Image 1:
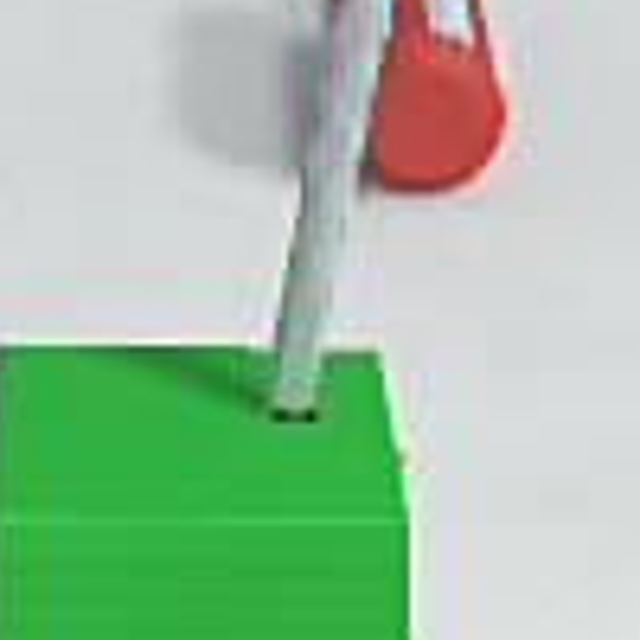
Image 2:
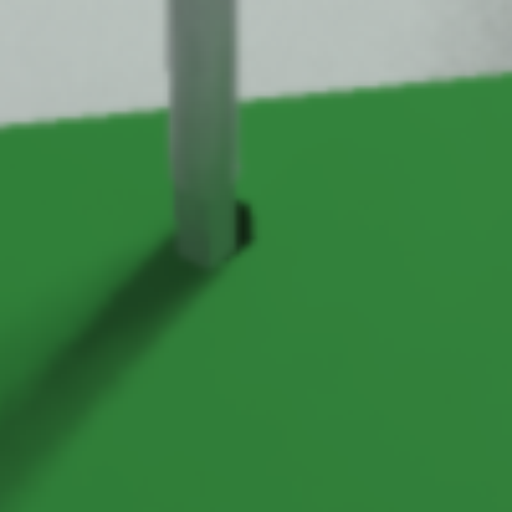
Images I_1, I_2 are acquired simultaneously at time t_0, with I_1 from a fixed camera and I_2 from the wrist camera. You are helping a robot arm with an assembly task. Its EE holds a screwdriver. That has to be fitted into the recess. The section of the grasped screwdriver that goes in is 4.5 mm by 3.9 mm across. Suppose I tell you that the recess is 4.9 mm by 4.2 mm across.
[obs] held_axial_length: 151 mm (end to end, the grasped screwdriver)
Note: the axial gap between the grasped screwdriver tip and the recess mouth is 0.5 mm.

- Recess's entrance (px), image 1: [295, 415]
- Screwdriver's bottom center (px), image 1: [285, 405]
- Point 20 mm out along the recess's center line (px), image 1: [298, 198]
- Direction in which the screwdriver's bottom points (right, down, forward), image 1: [-0.16, 0.95, 0.25]
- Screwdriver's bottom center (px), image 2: [205, 238]
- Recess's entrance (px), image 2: [222, 226]
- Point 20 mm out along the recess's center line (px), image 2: [224, 129]
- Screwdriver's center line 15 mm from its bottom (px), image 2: [204, 129]
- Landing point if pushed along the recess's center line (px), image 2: [205, 240]
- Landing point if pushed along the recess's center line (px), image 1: [285, 410]
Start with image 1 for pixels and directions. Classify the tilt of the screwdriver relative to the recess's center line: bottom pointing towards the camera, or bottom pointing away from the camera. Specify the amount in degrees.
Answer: 0.0°
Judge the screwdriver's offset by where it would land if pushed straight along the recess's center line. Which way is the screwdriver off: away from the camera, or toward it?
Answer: away
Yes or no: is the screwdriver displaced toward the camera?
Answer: No
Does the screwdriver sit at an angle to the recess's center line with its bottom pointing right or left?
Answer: Left
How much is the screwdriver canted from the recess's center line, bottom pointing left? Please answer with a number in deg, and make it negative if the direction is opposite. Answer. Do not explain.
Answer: 9.7
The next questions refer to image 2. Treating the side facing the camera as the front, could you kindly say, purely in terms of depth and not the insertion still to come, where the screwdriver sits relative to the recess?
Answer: In front of it
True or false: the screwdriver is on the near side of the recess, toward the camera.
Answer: True
